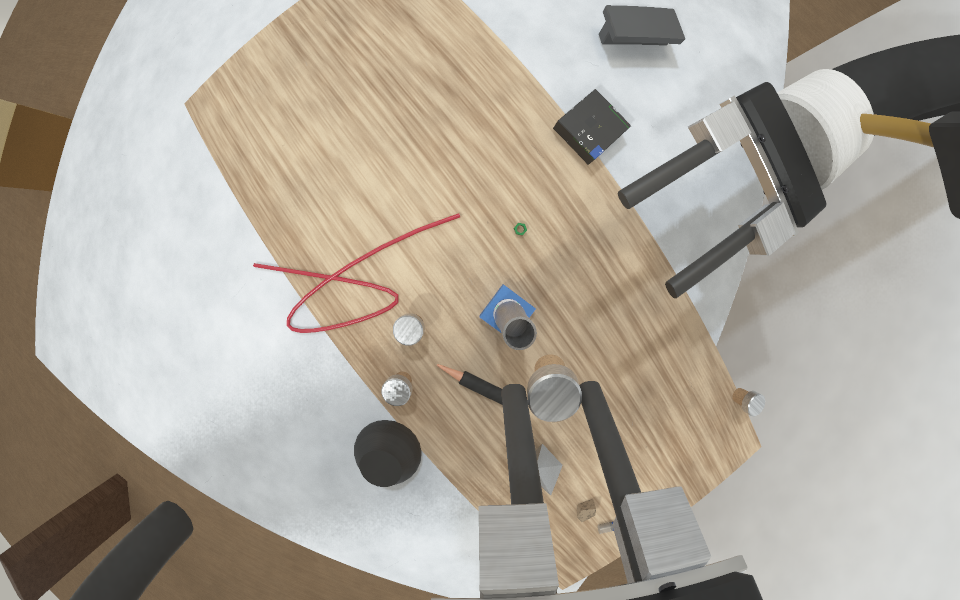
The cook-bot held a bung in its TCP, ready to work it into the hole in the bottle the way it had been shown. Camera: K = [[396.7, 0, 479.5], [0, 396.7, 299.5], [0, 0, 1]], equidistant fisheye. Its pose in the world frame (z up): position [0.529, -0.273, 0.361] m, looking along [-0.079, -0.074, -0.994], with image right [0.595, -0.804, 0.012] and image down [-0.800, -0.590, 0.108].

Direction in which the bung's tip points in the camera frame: [0.10, -0.23, 0.97]
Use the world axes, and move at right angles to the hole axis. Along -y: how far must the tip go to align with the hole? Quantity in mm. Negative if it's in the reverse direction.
-15.4
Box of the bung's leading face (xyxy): [534, 354, 565, 382]
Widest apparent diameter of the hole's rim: 29 px
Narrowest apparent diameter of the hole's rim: 28 px
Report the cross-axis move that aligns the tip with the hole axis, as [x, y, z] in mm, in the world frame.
[2.0, 15.4, 0.0]
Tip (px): (549, 368)
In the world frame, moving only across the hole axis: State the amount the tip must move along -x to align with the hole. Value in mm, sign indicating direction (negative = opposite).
-2.0
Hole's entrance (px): (519, 333)
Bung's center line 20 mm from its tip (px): (552, 385)
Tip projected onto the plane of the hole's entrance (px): (537, 350)
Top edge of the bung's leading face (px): (550, 354)
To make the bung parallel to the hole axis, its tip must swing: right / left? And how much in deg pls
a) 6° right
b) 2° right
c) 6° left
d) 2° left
c
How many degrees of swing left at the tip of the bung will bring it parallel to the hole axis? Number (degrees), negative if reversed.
6
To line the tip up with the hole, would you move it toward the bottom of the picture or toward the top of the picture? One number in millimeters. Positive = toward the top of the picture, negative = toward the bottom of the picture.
10.7
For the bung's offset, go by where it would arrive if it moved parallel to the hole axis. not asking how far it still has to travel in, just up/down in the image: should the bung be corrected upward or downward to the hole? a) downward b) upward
b
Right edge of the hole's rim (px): (534, 333)
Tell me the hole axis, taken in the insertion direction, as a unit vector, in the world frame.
[0.00, 0.00, -1.00]
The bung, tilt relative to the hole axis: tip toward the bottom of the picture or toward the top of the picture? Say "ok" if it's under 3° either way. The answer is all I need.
Up
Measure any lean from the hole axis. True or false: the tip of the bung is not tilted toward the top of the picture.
False
